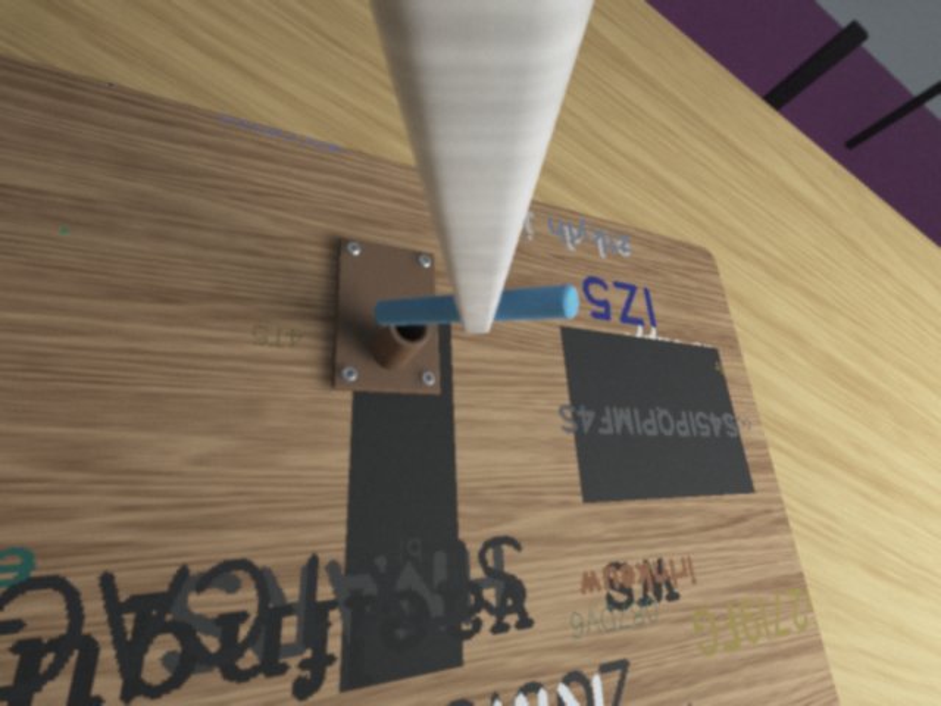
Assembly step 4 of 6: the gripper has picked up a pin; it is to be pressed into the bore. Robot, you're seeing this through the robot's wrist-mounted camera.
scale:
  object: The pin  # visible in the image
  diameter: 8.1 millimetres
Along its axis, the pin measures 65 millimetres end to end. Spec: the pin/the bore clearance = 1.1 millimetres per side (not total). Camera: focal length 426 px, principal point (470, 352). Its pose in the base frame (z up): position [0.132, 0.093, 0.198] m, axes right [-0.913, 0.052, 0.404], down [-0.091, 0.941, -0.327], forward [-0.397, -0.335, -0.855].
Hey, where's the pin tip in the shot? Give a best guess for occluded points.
(381, 313)
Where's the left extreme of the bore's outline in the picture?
(395, 323)
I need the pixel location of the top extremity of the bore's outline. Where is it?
(411, 312)
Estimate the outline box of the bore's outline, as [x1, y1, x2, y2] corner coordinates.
[395, 311, 424, 340]
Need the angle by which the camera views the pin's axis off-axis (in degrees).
43
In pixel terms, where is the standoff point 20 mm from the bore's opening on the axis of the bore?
(429, 300)
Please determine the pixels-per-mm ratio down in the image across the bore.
2.7
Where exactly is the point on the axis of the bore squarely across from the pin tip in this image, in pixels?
(412, 323)
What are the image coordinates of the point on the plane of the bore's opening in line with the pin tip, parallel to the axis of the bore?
(380, 315)
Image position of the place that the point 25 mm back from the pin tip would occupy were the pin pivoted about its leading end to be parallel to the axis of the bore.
(402, 276)
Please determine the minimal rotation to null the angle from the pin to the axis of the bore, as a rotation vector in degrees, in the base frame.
[15, 32, 0]
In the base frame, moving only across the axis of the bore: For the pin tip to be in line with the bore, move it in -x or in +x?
-x
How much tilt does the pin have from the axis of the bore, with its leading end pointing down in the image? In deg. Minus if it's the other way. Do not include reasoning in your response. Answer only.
-13
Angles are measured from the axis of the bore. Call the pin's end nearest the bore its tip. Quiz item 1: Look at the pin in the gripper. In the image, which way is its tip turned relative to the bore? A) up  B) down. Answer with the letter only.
A
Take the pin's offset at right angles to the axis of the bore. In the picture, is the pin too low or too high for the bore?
It's too high in the picture.
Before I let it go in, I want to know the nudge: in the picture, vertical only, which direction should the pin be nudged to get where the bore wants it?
Down
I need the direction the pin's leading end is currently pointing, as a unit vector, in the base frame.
[0.52, -0.25, -0.82]
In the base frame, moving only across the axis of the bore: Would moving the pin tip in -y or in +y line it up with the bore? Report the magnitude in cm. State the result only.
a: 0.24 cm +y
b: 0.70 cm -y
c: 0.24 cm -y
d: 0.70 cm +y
a
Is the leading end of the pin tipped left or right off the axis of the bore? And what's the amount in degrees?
32° left
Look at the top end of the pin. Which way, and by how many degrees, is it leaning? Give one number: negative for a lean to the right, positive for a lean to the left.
-32°
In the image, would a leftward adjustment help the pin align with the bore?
No
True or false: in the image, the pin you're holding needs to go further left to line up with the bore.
False
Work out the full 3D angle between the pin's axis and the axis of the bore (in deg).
35
